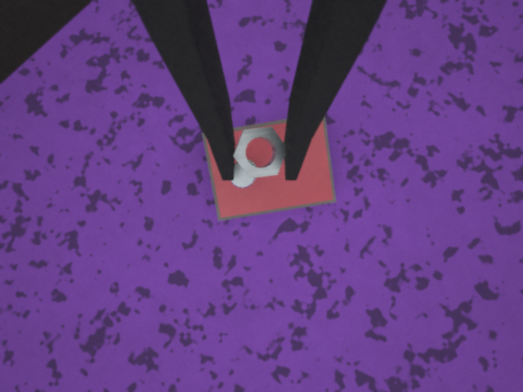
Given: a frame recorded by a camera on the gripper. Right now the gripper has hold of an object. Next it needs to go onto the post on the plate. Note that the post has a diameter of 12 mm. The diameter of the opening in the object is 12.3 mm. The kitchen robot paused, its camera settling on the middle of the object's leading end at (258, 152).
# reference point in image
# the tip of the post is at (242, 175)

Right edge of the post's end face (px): (255, 175)
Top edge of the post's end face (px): (242, 161)
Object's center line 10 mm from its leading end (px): (260, 152)
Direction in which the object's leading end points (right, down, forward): [-0.11, -0.15, 0.98]
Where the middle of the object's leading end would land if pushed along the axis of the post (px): (258, 152)
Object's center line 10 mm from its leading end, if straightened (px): (258, 152)
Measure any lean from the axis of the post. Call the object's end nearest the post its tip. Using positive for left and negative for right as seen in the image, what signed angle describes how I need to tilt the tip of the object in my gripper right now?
-6°
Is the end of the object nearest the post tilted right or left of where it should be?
left
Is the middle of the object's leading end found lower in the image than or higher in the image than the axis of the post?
Higher
